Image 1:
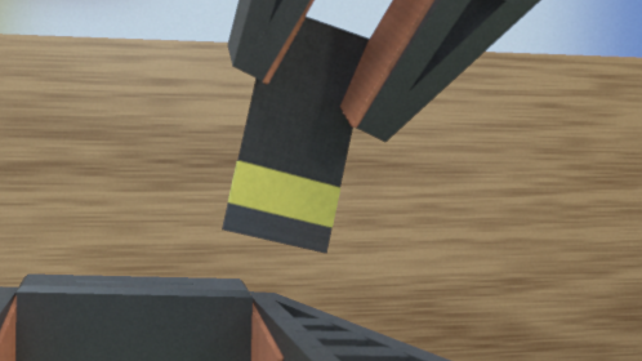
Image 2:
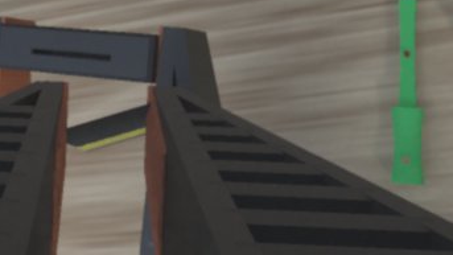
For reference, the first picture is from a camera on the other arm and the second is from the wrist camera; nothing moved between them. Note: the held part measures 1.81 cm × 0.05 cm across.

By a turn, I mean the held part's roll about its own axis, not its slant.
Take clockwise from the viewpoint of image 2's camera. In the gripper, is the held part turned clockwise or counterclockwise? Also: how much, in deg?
17.3° counterclockwise

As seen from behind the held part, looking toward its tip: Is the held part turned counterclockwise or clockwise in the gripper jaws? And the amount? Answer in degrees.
17.3° counterclockwise

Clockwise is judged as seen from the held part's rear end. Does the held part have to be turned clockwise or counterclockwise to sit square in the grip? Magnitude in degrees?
17.3° clockwise

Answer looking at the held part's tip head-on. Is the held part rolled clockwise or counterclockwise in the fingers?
Clockwise
